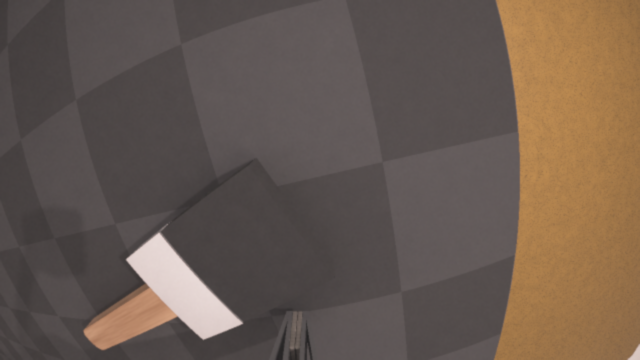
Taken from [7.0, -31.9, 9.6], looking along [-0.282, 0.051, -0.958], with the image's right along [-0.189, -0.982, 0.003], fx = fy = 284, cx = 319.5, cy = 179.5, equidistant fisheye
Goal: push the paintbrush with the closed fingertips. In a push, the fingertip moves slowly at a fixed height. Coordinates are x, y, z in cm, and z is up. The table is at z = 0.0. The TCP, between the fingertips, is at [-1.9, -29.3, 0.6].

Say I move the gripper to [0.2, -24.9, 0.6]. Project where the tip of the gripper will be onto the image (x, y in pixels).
[191, 295]

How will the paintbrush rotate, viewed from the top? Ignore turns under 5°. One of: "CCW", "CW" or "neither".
CCW

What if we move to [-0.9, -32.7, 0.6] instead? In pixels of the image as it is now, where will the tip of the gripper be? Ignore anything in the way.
[374, 293]
